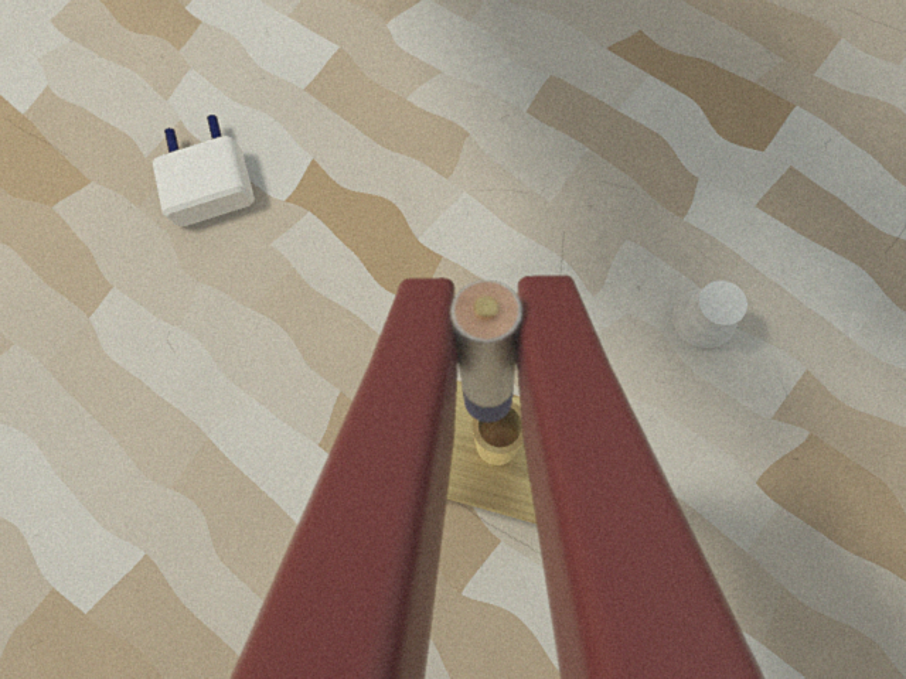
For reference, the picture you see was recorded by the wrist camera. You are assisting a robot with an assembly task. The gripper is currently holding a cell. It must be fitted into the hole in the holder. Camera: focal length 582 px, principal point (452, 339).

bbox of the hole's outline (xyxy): [478, 404, 521, 447]
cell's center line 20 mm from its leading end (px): (487, 366)
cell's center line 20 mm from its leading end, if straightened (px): (487, 381)

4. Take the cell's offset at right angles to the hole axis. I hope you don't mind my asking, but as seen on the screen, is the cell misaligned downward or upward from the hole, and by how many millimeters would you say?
Upward, 2.9 mm
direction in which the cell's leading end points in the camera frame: [0.06, 0.40, 0.92]
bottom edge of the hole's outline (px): (500, 447)

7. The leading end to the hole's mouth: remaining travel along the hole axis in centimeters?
Hard to tell when looking along the axis: about 1.60 to 3.20 cm. A look from the side would settle it.

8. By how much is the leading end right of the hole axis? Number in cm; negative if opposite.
-0.29

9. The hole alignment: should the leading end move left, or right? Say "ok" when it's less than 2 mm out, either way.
right
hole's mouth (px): (499, 425)

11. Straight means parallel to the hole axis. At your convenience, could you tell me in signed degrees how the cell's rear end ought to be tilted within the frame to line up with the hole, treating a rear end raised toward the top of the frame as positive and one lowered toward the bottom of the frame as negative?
-8°

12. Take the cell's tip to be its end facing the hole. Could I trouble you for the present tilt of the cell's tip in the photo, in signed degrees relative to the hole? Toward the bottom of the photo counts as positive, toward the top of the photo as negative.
+8°
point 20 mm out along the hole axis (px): (501, 414)
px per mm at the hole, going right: 4.0
